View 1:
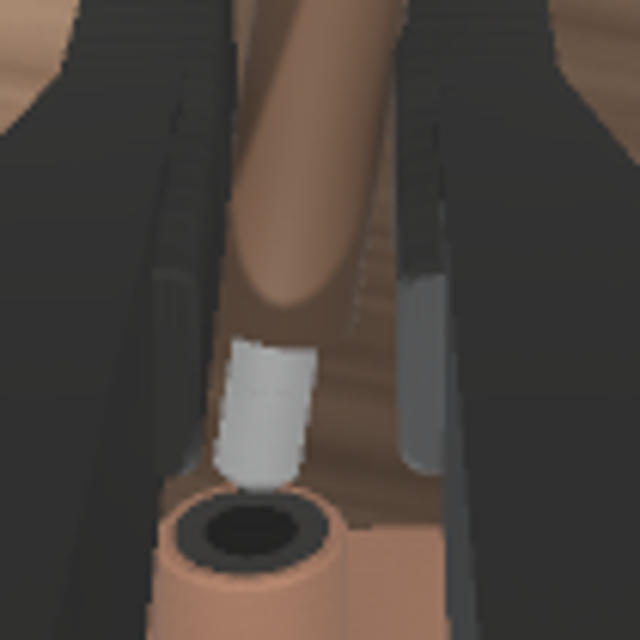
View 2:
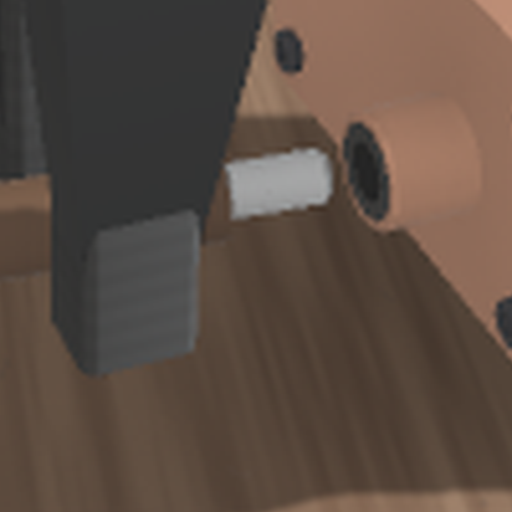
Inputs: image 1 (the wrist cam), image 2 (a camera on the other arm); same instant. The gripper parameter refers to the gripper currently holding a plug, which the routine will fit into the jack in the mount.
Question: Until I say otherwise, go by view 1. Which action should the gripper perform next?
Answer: Tilt the plug's tail end 9° left and 3° closer to the camera, pivoting on its tip. Shift the plug 0.6 mm farther from the camera. Then push it straight in.
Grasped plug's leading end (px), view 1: (254, 476)
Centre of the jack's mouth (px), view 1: (251, 530)
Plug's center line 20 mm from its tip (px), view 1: (301, 183)
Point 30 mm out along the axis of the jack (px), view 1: (246, 99)
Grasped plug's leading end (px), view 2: (327, 174)
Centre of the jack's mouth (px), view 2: (366, 171)
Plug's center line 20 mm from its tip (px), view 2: (133, 208)
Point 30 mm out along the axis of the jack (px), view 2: (88, 238)
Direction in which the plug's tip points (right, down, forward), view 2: [0.98, -0.15, 0.13]
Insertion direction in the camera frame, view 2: [0.94, -0.18, 0.29]
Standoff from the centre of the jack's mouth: 4.2 mm
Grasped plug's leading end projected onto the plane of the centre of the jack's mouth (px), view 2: (365, 165)
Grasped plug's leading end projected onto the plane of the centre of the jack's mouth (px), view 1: (255, 535)
